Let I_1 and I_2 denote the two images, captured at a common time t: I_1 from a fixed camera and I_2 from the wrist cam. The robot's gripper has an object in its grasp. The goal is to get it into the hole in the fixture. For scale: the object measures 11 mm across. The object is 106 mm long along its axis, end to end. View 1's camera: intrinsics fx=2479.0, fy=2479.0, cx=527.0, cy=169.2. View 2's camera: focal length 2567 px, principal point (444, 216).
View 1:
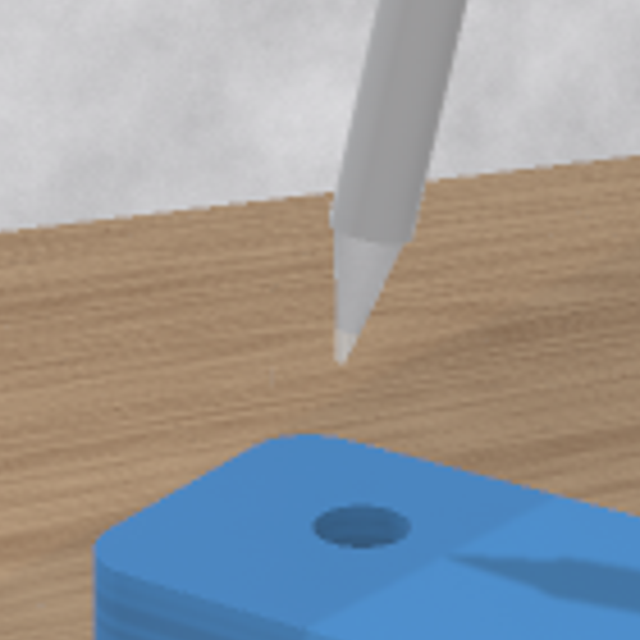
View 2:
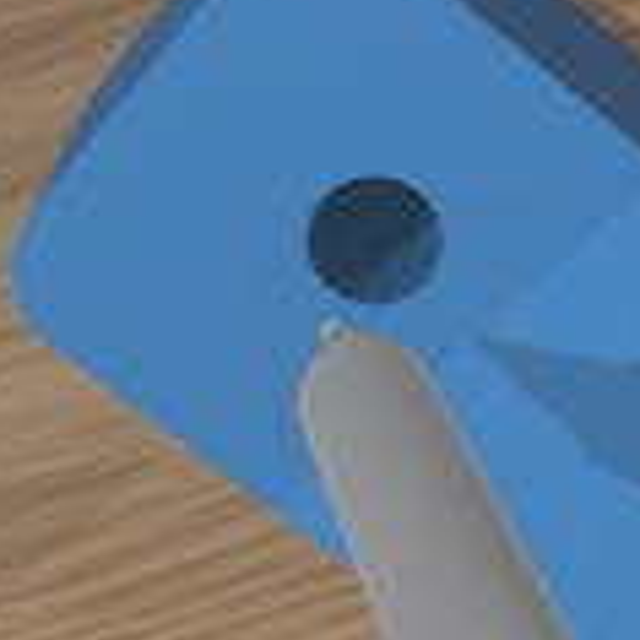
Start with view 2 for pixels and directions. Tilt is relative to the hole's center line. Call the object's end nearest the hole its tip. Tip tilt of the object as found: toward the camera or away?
As found, the tip is tilted 1.8° away from the camera.
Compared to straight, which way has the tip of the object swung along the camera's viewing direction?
Away from the camera
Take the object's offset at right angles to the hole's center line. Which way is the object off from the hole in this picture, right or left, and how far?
Left, 3.2 mm
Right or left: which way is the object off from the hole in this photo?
It's off to the left.
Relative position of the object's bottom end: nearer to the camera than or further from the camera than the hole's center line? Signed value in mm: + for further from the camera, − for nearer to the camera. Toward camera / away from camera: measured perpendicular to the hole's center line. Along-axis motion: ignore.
0.4
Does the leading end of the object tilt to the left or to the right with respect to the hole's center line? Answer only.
Left
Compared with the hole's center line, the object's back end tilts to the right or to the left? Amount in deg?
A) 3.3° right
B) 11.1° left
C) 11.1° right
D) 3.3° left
C
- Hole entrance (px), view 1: (361, 526)
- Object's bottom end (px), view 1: (340, 361)
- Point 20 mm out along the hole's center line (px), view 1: (364, 384)
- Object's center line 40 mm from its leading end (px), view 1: (408, 63)
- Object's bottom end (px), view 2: (330, 326)
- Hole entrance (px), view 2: (374, 241)
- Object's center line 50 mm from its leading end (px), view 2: (442, 566)
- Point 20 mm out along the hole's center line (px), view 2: (368, 312)
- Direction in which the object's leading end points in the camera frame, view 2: [-0.19, -0.29, 0.94]
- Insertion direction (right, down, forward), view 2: [0.00, -0.30, 0.95]
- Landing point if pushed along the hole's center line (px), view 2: (341, 241)
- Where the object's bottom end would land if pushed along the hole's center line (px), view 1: (337, 527)
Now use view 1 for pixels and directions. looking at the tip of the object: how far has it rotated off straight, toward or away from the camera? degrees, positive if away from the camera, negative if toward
-2.0°
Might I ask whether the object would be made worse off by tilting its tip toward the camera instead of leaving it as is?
Yes
